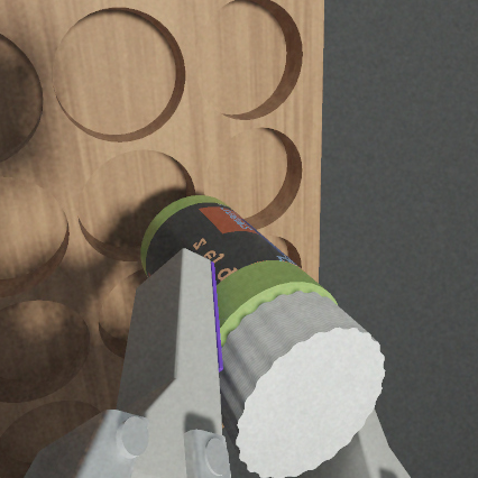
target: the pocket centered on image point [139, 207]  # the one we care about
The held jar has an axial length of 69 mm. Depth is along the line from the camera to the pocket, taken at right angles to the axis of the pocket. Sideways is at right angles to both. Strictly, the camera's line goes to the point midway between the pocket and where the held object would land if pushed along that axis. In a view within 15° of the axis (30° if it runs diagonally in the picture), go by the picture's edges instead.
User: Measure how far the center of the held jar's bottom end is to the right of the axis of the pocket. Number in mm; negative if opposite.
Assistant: 8.6
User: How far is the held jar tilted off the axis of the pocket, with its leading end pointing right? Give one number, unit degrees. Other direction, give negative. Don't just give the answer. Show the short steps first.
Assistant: Leading end at (190, 242)
50 mm back along its center line: (264, 339)
If it were straight, that would be at (260, 341)
The difference has a component of 5.2 px right
At about 4.06 px/mm, that's 5.2 / 4.06 = 1.3 mm
Its back end leans asin(1.3 / 50) = 1° that way, so its leading end points left
Final answer: -1
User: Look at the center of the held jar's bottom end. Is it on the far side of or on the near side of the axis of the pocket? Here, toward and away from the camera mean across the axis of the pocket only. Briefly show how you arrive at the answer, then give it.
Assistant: Leading end at (190, 242), pocket at (139, 207)
Gap along the axis ≈ 9.4 mm
Pushed straight in, it lands at (181, 230)
Its miss has a component of 42.3 px to the far side
Scale that way ≈ 2.31 px/mm
Offset = 42.3 / 2.31 = 18.3 mm
Final answer: far side
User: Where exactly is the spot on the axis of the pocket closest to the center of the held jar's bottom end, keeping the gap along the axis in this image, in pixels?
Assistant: (146, 218)
